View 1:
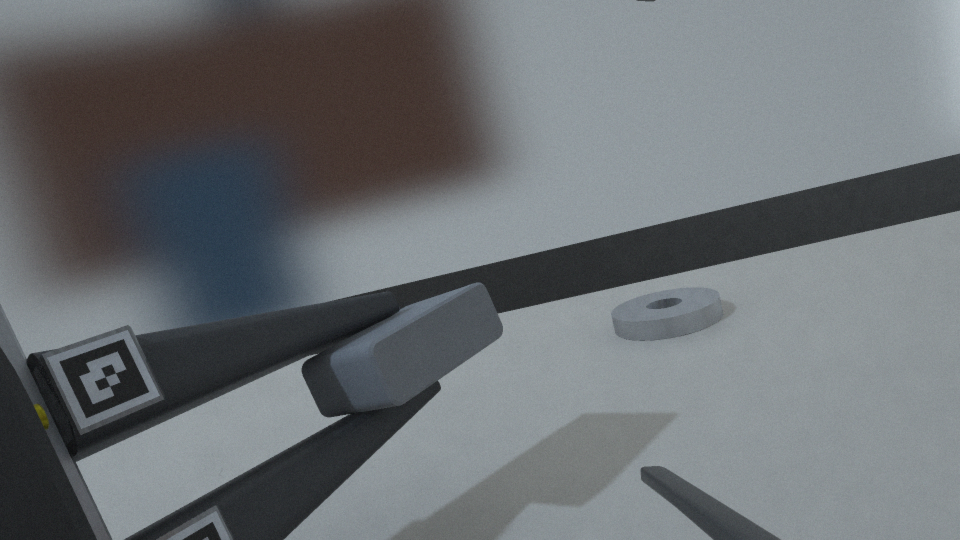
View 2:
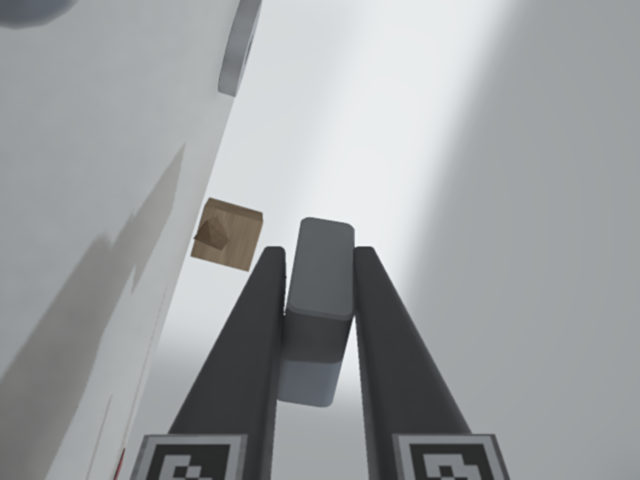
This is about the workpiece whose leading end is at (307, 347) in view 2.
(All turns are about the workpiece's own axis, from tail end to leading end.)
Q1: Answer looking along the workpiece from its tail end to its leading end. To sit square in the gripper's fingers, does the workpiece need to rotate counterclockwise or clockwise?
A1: counterclockwise
